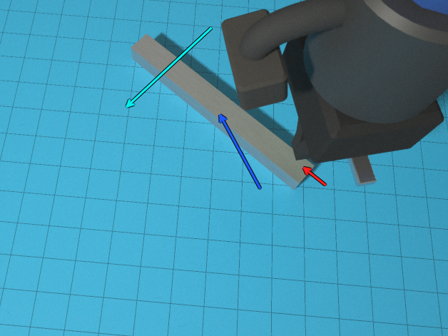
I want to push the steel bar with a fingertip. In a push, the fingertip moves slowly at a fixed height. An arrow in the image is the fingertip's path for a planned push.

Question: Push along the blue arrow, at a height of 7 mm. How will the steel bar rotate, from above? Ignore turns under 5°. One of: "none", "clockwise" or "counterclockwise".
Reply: counterclockwise
